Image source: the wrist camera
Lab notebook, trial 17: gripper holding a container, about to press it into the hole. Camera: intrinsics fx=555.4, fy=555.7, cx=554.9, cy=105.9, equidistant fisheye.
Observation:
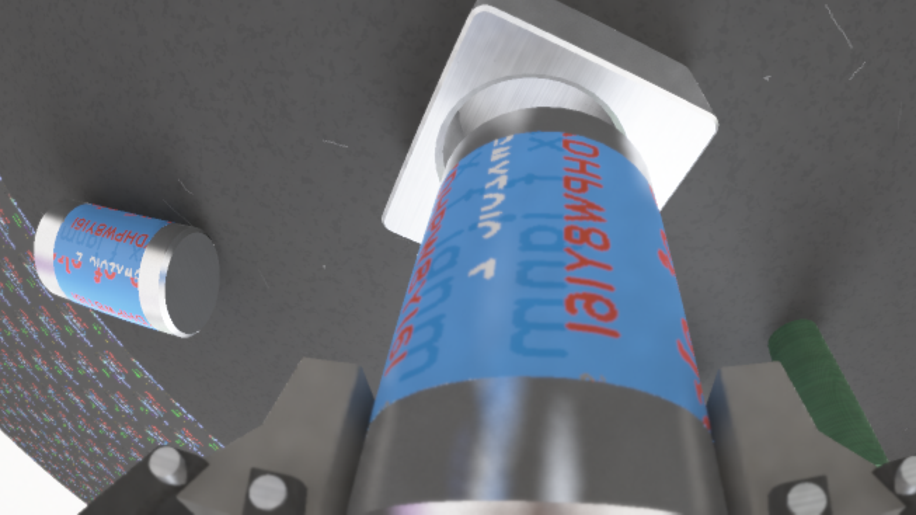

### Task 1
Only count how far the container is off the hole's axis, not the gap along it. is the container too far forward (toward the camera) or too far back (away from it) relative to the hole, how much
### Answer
too far forward, 6.1 mm
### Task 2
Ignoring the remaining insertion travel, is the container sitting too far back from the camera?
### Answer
No.
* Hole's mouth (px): [532, 165]
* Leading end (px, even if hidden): [546, 197]
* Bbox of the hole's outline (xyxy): [441, 81, 622, 235]
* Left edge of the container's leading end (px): [451, 191]
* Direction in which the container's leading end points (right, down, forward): [0.00, -0.44, 0.90]
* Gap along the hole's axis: 23.6 mm
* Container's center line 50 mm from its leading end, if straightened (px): [542, 371]
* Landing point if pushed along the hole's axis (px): [548, 146]
